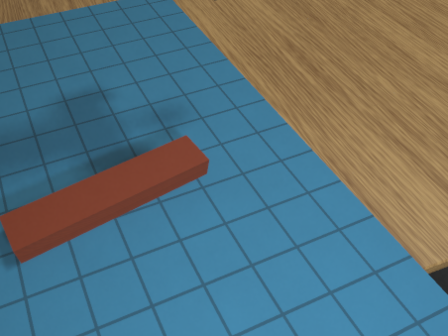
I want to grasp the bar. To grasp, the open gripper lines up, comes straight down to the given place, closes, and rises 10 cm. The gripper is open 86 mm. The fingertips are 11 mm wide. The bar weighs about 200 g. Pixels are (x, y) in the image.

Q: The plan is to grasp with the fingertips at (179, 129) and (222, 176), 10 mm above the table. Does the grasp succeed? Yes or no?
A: No
